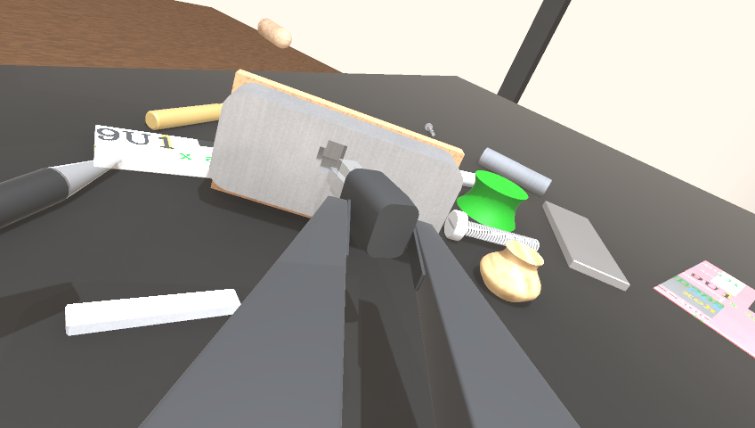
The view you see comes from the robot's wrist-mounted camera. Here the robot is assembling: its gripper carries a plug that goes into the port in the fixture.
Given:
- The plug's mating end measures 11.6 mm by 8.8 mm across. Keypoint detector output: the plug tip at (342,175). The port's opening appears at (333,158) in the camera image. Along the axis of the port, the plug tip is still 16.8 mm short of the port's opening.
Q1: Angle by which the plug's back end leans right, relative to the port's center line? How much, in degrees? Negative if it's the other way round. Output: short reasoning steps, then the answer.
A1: Leading end at (342,175)
30 mm back along its center line: (381,218)
If it were straight, that would be at (338,218)
The difference has a component of 43.1 px right
At about 3.56 px/mm, that's 43.1 / 3.56 = 12.1 mm
Its back end leans asin(12.1 / 30) = 24° that way, so its leading end points left
So: 24

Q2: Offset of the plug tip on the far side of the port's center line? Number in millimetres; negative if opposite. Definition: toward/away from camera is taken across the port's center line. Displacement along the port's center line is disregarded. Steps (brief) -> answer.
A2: Leading end at (342,175), port at (333,158)
Gap along the axis ≈ 16.8 mm
Pushed straight in, it lands at (344,157)
Its miss has a component of 2.2 px toward the camera
Scale that way ≈ 2.54 px/mm
Offset = 2.2 / 2.54 = 0.9 mm
So: -0.9

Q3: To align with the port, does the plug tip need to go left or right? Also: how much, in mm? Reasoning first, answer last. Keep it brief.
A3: Leading end at (342,175), port at (333,158)
Gap along the axis ≈ 16.8 mm
Pushed straight in, it lands at (344,157)
Its miss has a component of 10.9 px right
Scale that way ≈ 2.71 px/mm
Offset = 10.9 / 2.71 = 4.0 mm
So: left, 4.0 mm

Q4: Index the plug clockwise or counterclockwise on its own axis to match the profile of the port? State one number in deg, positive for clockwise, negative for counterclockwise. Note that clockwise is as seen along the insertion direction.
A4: 2
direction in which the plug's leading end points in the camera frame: [-0.43, -0.48, 0.77]
